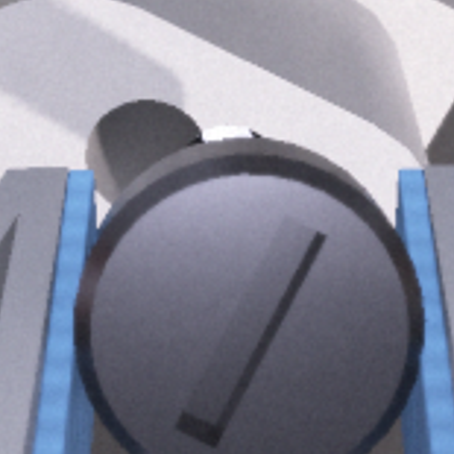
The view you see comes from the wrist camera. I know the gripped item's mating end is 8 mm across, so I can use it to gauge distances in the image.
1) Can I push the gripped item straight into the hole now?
No. Tilt the gripped item's rear end 14° further from the camera, pivoting on its tip. Move the gripped item 5.9 mm to the left and 2.2 mm further from the camera. Then push it straight in.
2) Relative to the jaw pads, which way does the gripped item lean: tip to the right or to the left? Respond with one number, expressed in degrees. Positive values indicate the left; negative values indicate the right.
1
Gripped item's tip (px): [230, 181]
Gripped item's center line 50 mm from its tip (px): [248, 324]
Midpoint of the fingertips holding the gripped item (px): [246, 245]
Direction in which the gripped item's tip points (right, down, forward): [-0.03, -0.18, 0.98]
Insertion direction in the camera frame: [-0.02, -0.42, 0.91]
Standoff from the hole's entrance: 9.4 mm
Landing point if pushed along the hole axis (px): [229, 133]
